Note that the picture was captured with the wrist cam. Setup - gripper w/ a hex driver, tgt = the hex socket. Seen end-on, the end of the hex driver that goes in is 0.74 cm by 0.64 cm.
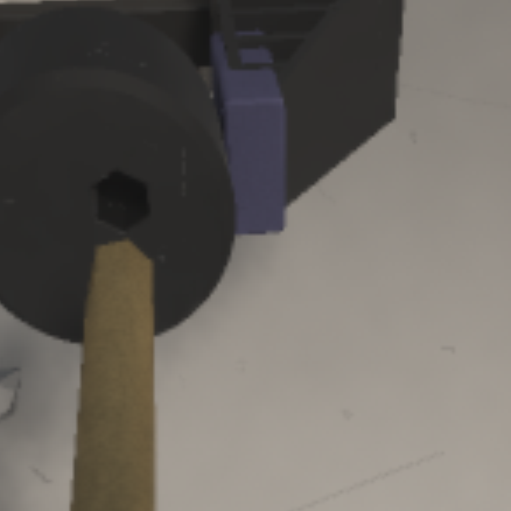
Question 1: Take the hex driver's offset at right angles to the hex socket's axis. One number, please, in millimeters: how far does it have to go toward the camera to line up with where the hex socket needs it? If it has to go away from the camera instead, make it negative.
-2.7 mm

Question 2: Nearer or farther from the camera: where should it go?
farther

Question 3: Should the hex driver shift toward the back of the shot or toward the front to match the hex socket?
Toward the back

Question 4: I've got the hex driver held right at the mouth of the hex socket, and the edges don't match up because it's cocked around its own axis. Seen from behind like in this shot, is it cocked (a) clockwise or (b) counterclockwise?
a

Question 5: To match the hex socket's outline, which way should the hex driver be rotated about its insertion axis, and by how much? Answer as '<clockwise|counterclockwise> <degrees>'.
counterclockwise 20

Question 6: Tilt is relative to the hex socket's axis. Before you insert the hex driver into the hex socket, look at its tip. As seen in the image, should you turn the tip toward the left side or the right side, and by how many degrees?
The left side, 2 degrees

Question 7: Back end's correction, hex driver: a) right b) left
a

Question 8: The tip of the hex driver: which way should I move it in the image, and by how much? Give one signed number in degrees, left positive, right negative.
2°
